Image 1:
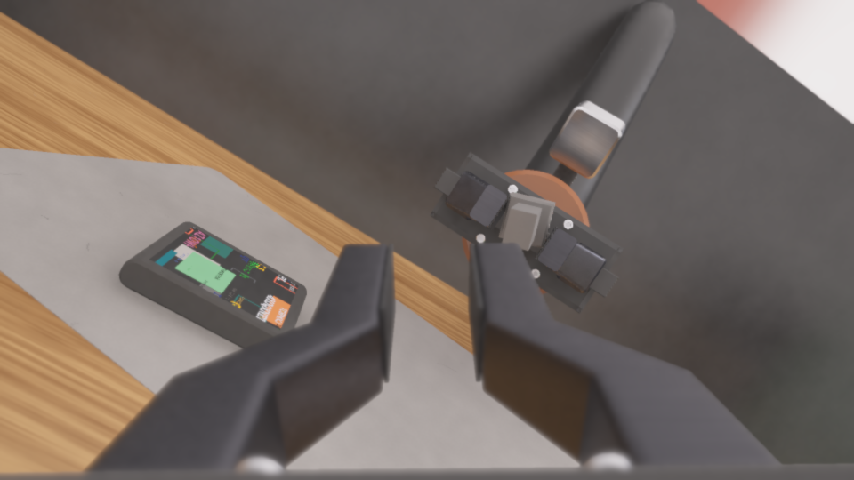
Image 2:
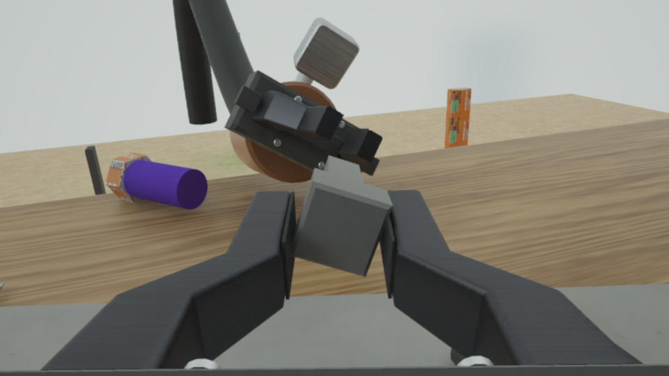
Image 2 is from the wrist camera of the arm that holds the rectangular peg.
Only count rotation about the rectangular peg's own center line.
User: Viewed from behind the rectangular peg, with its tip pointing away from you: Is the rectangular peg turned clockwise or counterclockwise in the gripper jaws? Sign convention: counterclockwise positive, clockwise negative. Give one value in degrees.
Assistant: -18
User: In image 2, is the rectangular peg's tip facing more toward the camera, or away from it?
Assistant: Away
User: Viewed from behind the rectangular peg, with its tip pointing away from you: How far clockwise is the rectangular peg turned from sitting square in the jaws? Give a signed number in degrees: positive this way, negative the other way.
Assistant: 18
